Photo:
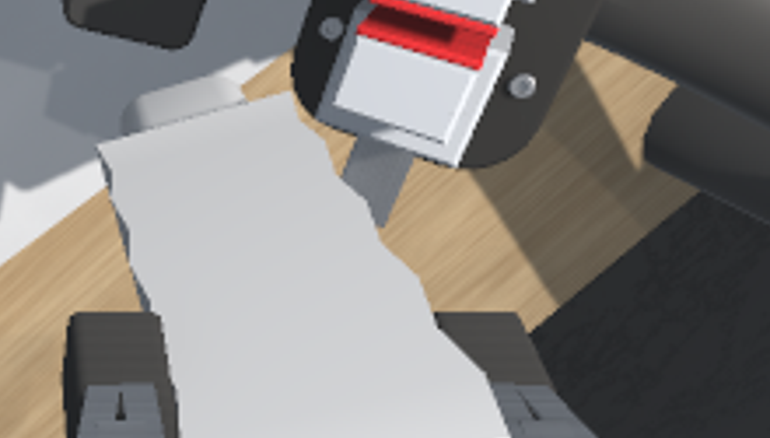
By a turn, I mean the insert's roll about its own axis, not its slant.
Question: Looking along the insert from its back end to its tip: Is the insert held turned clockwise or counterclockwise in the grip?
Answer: Counterclockwise
